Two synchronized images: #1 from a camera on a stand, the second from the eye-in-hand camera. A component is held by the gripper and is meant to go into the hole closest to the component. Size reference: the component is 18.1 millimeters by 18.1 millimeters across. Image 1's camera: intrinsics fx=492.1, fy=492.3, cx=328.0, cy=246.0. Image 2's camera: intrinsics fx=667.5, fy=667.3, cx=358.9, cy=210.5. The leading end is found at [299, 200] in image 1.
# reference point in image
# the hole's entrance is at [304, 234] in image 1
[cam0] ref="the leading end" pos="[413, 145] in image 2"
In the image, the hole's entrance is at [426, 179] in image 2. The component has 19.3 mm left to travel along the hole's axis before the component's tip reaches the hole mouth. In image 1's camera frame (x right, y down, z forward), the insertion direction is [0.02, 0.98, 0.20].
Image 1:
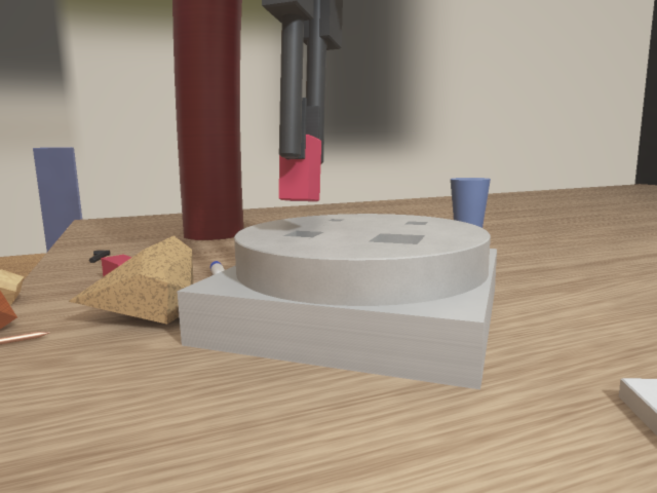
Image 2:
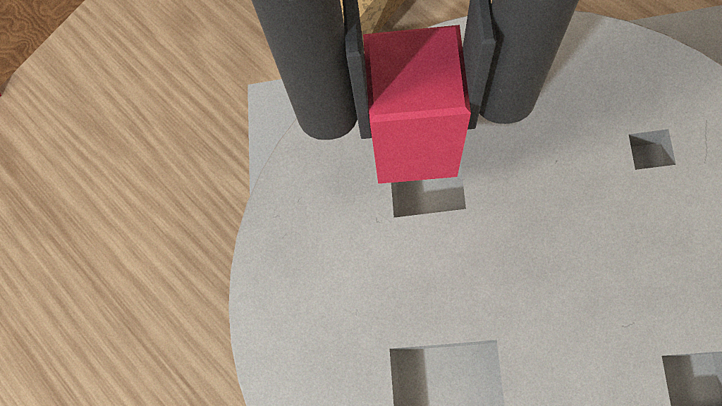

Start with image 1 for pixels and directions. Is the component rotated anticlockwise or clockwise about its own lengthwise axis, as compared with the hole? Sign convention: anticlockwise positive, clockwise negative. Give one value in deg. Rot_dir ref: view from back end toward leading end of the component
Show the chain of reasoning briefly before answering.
Across its leading end, its midline runs from [286, 200] to [312, 201]
Matched to the hole, that would run from [286, 200] to [312, 201]
So it's rolled about 0°
Answer: 0
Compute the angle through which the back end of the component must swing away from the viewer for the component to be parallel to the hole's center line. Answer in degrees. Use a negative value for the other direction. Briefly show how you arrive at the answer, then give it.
If it were straight, the component would be seen about 84° from end-on
It's seen about 92° from end-on
Its back end leans 92 - 84 = 8° away from the viewer, so its leading end points toward the viewer
Answer: -8
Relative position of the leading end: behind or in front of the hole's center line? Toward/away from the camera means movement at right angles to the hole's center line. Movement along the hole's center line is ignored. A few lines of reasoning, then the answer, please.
Image 1: leading end at [299, 200], hole at [304, 234]
Image 2: leading end at [413, 145], hole at [426, 179]
Let g be the gap along the axis, d the offset away from image 1's camera, and s the offset to the right in image 1
s ≈ -2.1 mm
In image 1 it looks 19.2 mm out along the axis: 0.98 g + 0.18 d = 19.2
In image 2 it looks 0.4 mm across the axis (right is positive): 0.99 d + 0.13 s = 0.4
Solving: g = 19.5 mm, d = 0.7 mm
Answer: behind
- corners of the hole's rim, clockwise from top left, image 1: [282, 236], [296, 230], [324, 232], [312, 237]
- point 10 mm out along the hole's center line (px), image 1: [303, 217]
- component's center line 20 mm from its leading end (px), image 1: [300, 166]
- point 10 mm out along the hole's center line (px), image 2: [421, 166]
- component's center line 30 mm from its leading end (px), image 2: [415, 86]
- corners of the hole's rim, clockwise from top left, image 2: [388, 150], [458, 140], [466, 208], [393, 217]
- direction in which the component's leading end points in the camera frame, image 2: [0.07, 0.28, 0.96]
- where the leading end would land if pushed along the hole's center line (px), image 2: [424, 171]
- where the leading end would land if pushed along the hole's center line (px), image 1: [300, 233]
